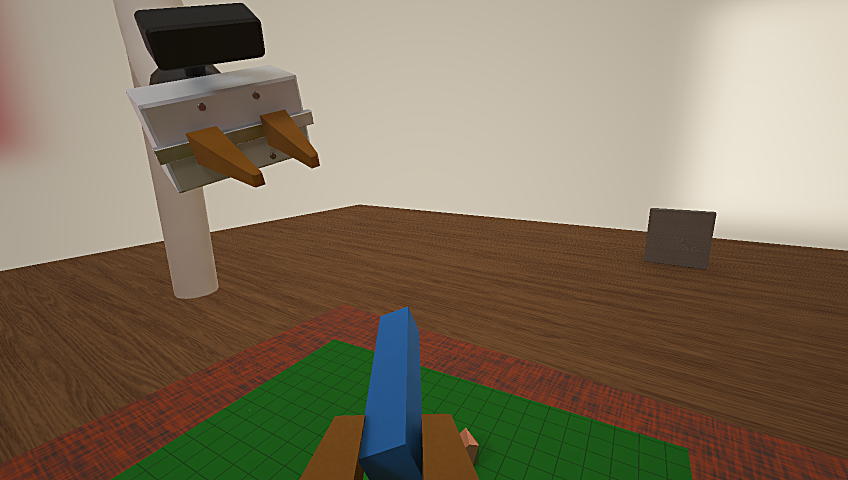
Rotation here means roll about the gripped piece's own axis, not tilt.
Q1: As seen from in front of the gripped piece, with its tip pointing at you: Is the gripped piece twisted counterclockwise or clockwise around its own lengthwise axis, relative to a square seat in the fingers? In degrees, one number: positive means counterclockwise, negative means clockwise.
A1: -21
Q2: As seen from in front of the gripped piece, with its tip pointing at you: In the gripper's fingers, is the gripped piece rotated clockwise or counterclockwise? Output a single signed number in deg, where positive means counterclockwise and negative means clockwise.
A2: -21
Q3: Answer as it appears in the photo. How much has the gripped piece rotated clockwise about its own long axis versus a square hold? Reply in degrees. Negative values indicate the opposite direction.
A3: -21
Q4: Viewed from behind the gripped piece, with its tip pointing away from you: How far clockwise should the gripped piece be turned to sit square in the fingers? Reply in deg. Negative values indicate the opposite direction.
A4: 21
